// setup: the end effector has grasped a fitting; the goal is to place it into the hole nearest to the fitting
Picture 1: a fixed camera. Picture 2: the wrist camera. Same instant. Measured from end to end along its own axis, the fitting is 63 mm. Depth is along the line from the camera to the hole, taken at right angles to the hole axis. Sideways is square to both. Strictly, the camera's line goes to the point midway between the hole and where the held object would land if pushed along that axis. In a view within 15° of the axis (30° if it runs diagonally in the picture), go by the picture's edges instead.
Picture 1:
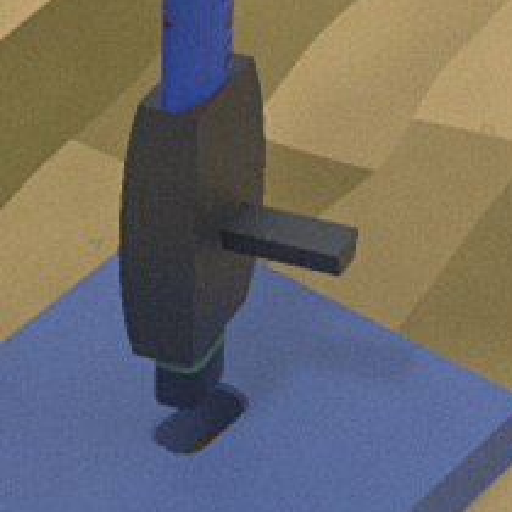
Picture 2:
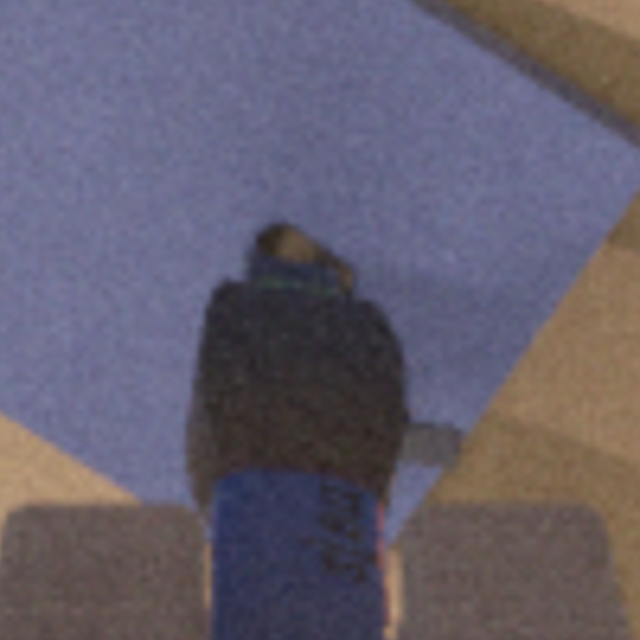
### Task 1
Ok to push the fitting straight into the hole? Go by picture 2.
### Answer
No. Tilt the fitting's rear end 13° left, pivoting on its tip. Twist it 21° clockwise, as seen from its rear end. Then push it straight in.
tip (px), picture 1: (189, 386)
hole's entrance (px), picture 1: (198, 417)
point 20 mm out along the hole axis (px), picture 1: (155, 228)
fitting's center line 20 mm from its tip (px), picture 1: (194, 166)
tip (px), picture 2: (291, 285)
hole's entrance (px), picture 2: (298, 273)
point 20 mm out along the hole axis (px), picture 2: (240, 375)
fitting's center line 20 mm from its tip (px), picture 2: (296, 434)
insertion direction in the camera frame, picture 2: [0.18, -0.40, 0.90]
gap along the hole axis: 3.3 mm
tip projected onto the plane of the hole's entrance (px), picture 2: (300, 270)
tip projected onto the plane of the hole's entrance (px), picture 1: (195, 416)
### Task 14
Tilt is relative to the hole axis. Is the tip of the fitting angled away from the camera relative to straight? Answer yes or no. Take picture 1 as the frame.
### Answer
no
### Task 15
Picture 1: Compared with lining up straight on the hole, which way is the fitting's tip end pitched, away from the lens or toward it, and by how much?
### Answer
Toward the lens, 7°
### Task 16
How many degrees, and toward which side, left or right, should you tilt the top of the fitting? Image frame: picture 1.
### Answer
11 degrees, left
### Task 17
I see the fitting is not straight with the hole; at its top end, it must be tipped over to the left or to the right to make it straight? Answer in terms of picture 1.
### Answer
It must be tipped to the left.
